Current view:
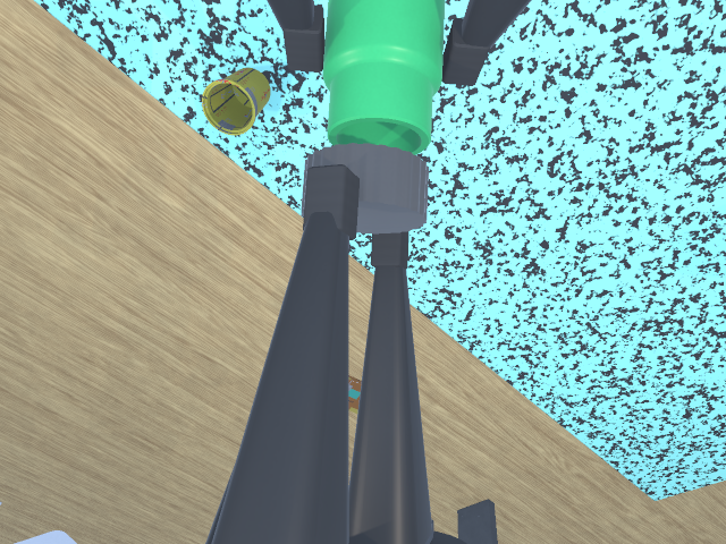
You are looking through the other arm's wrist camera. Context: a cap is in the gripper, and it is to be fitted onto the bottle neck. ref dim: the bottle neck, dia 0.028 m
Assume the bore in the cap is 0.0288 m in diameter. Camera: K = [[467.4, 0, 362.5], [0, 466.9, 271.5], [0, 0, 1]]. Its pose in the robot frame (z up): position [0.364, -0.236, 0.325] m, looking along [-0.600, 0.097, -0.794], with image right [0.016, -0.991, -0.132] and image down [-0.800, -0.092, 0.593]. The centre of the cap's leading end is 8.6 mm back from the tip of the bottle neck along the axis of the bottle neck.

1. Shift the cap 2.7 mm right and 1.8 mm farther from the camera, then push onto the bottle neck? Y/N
Yes. It's already straight, so go ahead.
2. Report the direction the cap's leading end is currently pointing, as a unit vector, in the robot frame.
[0.70, 0.05, -0.71]
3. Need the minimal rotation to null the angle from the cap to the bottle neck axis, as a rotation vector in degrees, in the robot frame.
[0, 0, 0]
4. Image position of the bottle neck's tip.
[378, 141]
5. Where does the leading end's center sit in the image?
[366, 168]
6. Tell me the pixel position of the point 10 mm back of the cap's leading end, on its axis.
[364, 205]
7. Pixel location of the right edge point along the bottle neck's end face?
[428, 144]
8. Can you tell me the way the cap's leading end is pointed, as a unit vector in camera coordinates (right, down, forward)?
[0.06, -0.99, 0.14]
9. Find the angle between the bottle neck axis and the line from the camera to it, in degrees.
66 degrees
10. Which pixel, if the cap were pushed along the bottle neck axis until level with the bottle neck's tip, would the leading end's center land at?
[368, 137]
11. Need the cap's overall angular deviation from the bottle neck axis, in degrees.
0 degrees
